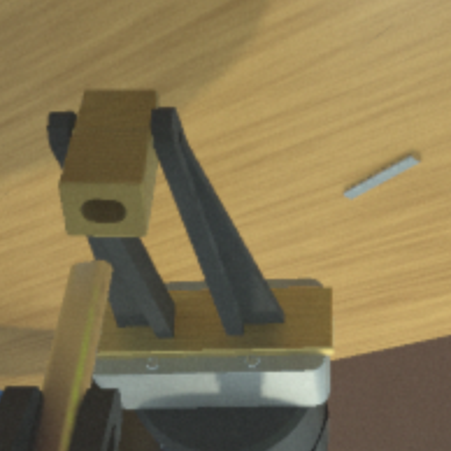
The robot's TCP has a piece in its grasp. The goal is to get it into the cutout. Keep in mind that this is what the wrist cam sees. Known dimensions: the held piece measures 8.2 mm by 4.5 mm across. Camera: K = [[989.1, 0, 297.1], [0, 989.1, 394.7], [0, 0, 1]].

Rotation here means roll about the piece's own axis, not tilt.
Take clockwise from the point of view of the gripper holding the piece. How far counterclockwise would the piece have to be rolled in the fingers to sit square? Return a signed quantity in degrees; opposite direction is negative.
-13

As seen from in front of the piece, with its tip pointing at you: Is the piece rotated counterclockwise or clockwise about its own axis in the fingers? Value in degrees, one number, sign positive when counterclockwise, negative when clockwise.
-13
